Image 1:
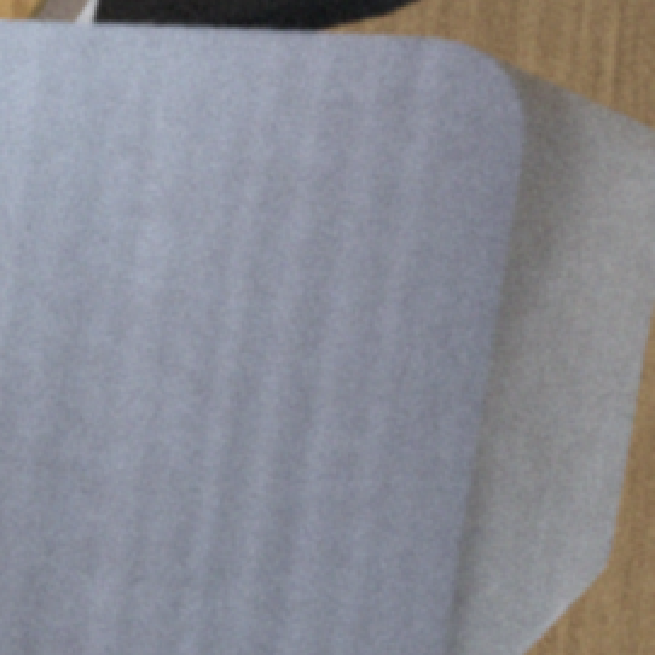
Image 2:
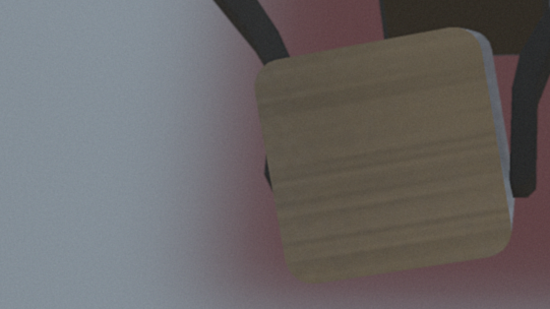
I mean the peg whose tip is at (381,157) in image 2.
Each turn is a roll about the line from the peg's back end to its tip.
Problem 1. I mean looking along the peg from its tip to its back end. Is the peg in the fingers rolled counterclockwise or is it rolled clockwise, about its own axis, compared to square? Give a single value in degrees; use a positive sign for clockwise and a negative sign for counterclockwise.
-9
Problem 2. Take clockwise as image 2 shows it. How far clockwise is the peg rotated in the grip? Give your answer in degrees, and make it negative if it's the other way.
-9
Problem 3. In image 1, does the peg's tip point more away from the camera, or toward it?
Away
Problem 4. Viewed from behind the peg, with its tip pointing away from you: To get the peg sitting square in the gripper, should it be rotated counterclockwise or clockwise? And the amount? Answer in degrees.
Counterclockwise, 9°
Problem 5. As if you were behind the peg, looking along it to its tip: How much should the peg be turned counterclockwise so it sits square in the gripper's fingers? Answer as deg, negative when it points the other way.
9
